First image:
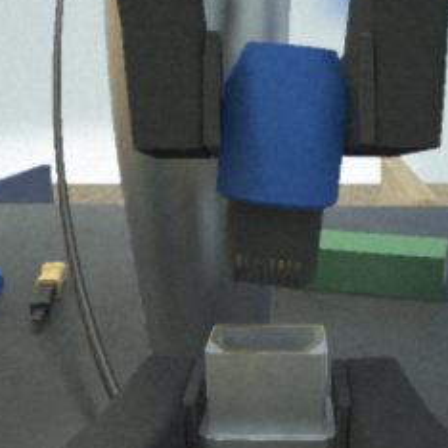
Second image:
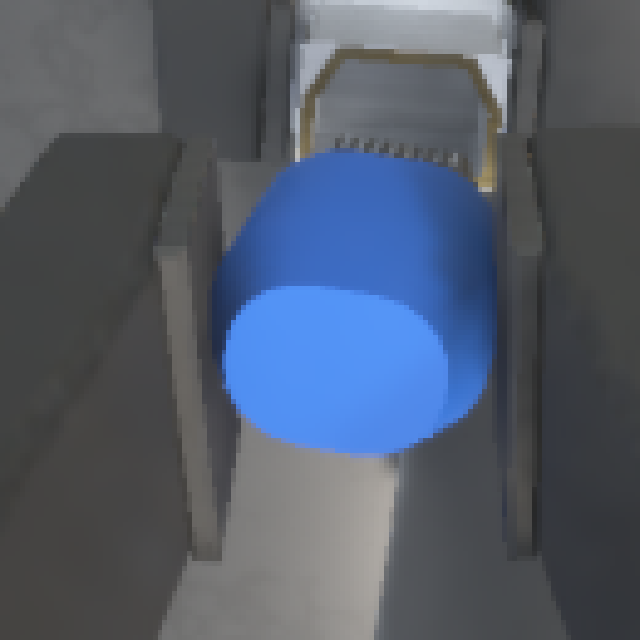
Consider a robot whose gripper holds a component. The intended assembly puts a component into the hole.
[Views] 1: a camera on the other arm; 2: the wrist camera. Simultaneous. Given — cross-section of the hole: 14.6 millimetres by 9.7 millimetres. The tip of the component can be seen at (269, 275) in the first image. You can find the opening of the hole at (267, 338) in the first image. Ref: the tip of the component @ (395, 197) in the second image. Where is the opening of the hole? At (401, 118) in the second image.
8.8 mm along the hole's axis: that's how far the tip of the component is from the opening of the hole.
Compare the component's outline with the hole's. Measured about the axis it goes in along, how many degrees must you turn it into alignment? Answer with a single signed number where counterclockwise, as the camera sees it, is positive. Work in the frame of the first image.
+3 degrees
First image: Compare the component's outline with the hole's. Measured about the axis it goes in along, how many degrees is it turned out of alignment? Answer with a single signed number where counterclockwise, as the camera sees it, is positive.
-3 degrees
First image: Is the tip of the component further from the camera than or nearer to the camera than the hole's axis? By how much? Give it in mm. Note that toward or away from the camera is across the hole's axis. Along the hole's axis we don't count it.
further, 3.6 mm
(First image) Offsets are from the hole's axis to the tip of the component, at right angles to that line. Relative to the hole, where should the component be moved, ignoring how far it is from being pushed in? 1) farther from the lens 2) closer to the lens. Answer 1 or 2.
2
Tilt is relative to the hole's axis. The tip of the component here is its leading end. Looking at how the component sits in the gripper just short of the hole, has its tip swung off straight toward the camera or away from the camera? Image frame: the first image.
Its tip has swung 5° away from the camera.
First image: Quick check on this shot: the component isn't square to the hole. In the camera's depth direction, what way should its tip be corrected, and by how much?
Toward the camera, 5°
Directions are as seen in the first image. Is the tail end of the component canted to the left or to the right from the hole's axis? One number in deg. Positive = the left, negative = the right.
-6
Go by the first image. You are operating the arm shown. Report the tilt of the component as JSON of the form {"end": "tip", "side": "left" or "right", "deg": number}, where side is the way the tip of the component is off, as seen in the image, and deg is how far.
{"end": "tip", "side": "left", "deg": 6}
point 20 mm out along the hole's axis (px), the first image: (266, 204)
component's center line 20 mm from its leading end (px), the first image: (282, 143)
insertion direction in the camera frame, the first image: [0.00, 0.99, 0.12]
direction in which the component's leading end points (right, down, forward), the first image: [-0.10, 0.98, 0.20]
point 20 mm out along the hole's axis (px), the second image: (400, 211)
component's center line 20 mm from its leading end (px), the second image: (364, 287)
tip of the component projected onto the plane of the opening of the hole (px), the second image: (396, 158)
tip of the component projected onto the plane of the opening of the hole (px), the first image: (269, 330)
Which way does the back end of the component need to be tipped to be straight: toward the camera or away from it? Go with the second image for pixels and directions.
The back end needs to be tipped away from the camera.
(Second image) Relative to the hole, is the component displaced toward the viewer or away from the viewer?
Away from the viewer
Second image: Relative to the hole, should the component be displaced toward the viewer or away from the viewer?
Toward the viewer
